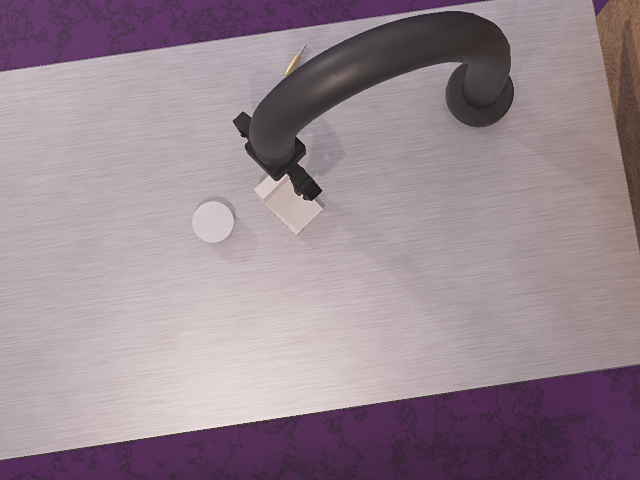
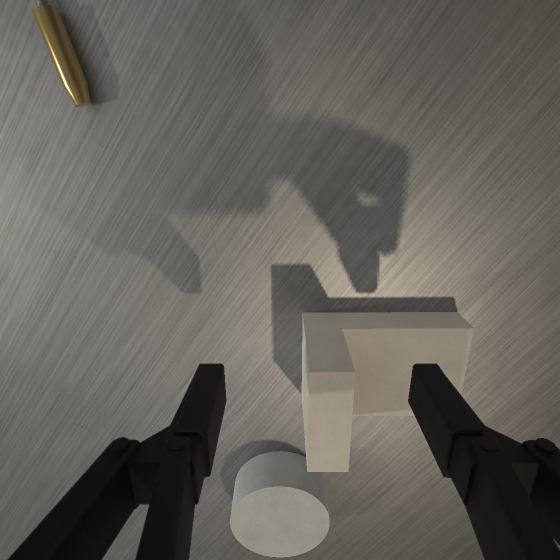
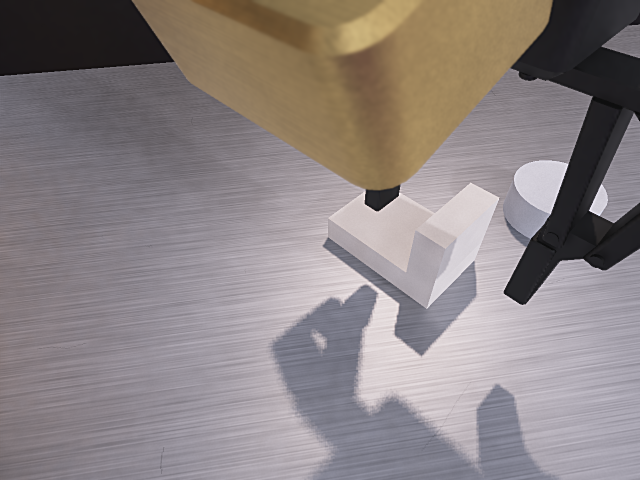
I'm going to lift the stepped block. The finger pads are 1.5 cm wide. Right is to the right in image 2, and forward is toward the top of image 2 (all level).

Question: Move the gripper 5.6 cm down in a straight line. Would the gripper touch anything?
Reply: Yes.
